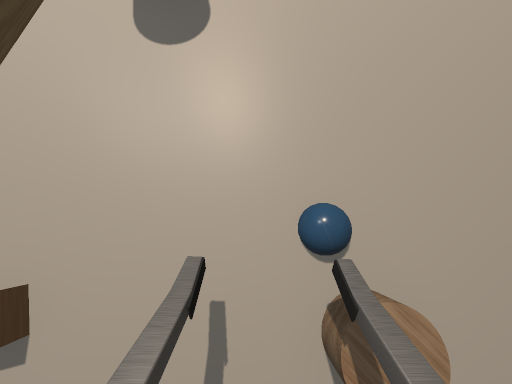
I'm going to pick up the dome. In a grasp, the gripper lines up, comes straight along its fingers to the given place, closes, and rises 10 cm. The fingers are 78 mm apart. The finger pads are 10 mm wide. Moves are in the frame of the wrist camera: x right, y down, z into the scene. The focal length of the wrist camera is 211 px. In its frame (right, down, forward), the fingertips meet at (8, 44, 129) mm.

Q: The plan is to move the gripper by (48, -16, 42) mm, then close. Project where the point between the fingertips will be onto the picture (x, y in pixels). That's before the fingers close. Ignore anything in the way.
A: (325, 226)

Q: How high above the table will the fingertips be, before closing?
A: 7 mm

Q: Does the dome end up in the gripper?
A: Yes

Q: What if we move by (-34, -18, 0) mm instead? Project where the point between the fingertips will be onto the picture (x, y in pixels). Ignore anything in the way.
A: (213, 233)

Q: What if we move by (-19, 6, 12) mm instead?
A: (239, 266)

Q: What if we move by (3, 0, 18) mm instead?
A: (272, 254)

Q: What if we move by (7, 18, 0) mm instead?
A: (280, 292)

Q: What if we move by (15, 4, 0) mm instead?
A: (294, 269)
